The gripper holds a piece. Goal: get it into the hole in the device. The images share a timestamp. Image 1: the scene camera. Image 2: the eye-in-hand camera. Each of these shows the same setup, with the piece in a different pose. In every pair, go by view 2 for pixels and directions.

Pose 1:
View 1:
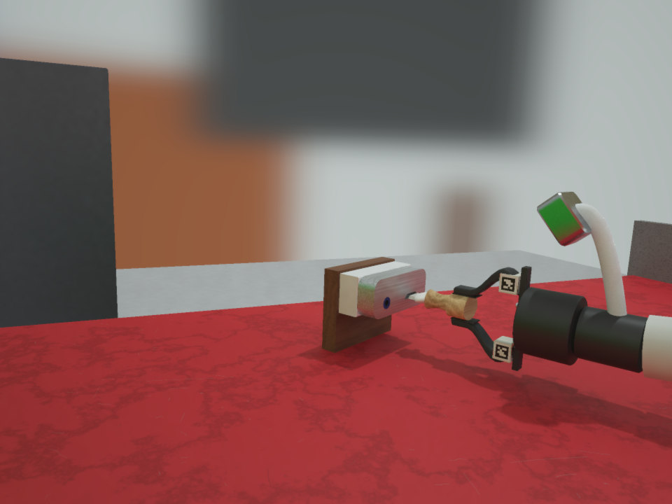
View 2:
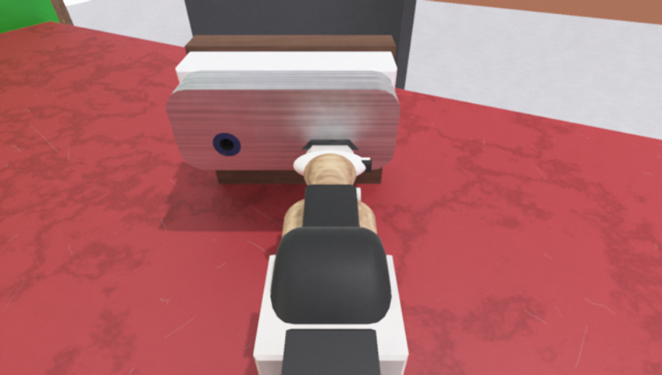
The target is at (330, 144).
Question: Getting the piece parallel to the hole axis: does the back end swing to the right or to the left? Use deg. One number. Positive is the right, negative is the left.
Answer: 0
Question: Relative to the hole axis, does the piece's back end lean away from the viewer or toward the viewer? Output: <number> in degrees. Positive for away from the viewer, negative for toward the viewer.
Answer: 0
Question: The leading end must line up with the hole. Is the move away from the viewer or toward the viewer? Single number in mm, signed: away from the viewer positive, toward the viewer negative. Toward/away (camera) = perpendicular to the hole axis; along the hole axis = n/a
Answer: 0
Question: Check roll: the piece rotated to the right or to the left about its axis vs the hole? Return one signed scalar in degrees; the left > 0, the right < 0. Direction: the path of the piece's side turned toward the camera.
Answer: 0

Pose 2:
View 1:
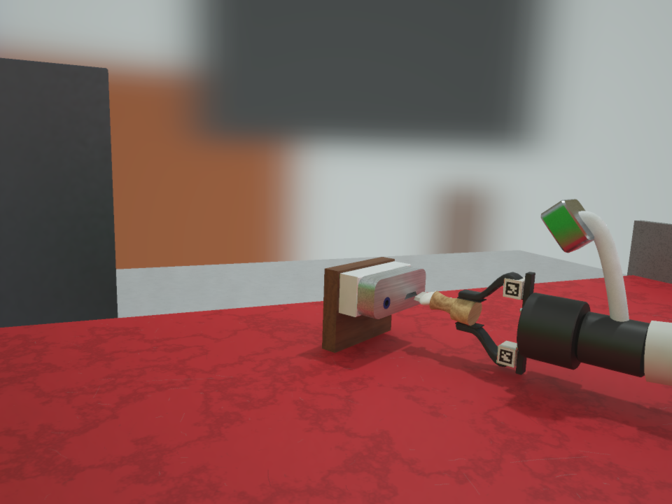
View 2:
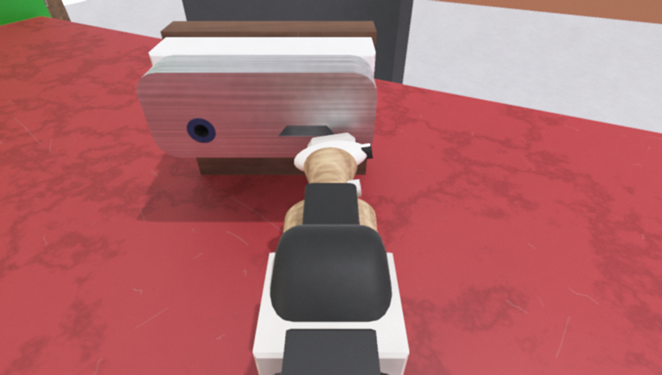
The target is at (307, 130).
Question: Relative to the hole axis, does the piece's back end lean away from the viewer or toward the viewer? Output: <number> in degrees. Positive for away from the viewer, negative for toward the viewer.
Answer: 6
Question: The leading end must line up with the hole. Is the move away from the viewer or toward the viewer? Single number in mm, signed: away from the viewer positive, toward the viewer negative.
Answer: -1
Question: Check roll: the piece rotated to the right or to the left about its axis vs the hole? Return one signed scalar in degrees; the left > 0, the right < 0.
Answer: 10

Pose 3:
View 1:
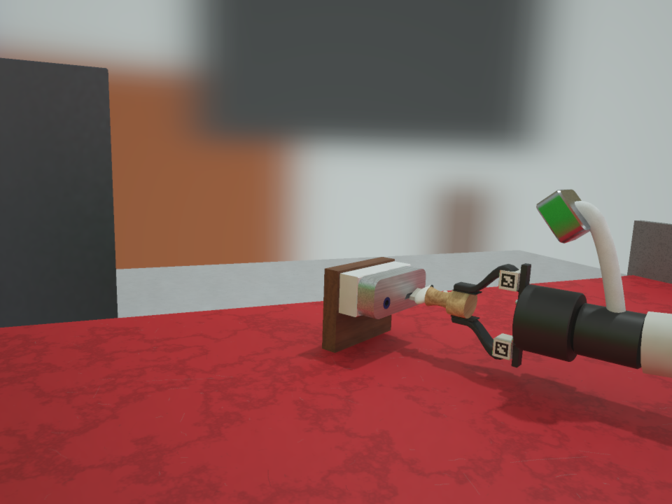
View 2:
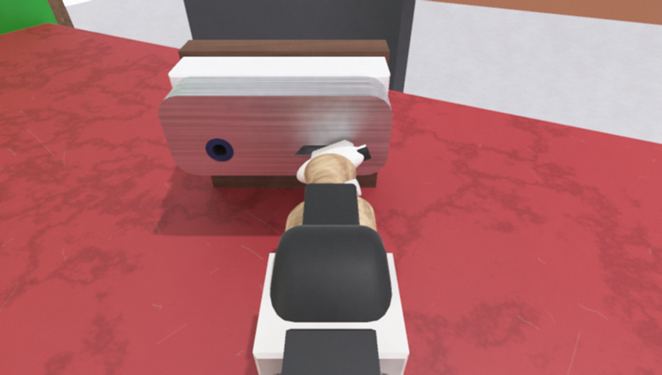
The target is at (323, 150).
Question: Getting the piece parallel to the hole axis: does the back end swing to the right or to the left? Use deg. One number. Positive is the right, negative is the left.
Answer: 0
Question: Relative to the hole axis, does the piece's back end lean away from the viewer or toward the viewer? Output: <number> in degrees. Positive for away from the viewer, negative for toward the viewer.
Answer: 0
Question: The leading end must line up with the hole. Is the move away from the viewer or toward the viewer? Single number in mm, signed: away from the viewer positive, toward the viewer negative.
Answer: 2
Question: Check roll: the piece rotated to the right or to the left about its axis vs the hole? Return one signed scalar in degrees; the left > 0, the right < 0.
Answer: 23

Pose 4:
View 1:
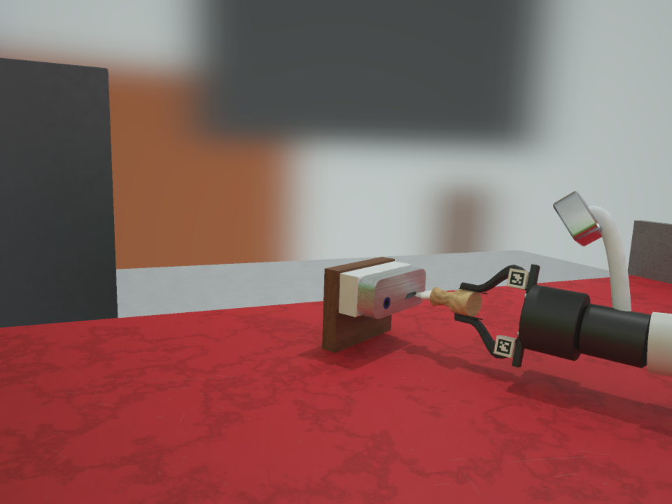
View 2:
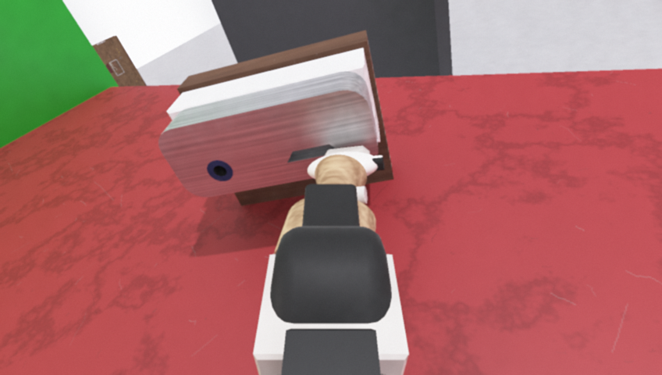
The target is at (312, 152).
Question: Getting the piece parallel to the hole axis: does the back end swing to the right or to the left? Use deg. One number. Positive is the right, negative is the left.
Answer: 6
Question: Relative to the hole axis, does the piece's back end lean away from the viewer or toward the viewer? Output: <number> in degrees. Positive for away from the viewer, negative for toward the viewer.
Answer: 0
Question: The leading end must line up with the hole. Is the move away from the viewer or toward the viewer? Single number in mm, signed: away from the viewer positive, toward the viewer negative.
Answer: 4
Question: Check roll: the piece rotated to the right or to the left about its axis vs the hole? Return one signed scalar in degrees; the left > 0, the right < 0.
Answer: -2

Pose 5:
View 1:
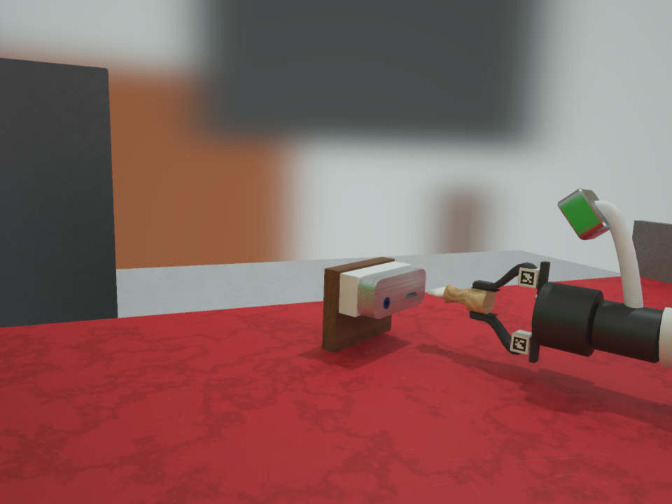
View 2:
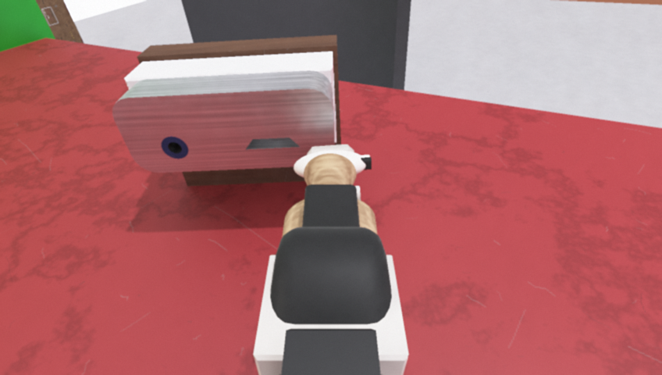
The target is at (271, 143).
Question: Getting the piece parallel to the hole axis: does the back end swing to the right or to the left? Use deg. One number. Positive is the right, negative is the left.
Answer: 0
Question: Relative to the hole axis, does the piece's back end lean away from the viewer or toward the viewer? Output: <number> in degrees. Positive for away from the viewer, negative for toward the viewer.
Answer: 0
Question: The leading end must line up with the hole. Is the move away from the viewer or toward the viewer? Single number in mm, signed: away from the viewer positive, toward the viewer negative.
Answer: 8
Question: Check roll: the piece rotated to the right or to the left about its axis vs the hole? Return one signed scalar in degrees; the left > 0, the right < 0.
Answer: 2
